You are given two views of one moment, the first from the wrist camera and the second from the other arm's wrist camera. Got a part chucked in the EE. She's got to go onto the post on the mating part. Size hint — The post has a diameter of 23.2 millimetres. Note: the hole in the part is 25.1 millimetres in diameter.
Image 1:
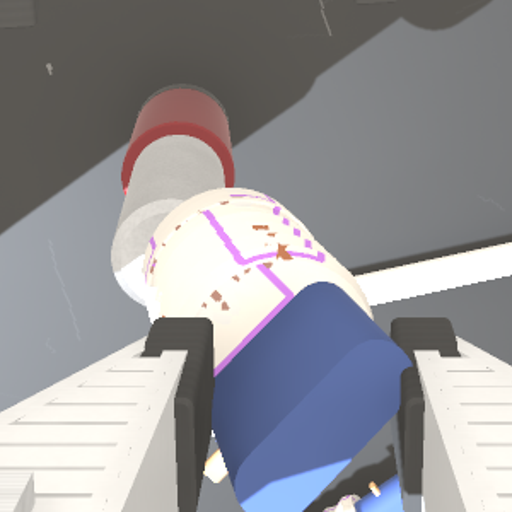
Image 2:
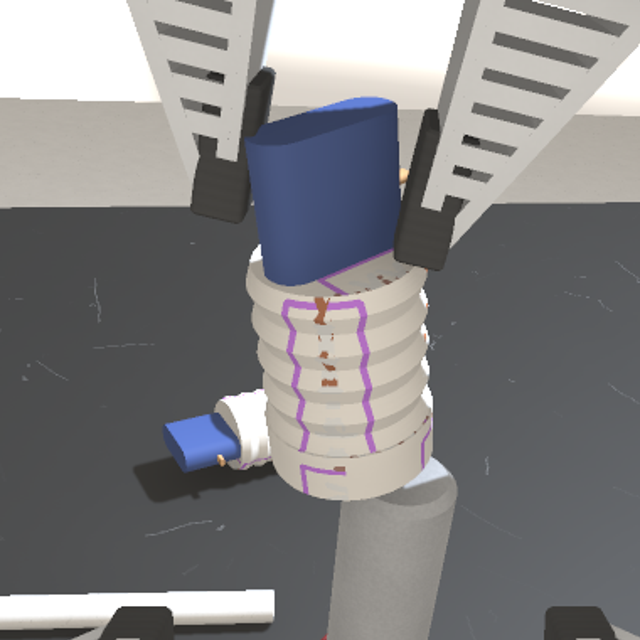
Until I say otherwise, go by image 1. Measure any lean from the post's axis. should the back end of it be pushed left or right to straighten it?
left

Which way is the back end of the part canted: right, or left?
It's canted right.

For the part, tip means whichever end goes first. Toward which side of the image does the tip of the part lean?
Left

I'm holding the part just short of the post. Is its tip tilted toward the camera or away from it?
Away from the camera.

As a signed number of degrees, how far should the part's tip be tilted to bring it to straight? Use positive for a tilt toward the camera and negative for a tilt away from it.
+5°

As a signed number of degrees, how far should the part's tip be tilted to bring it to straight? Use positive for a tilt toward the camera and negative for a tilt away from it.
+5°

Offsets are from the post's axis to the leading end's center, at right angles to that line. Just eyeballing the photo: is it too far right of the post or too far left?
It's too far right.
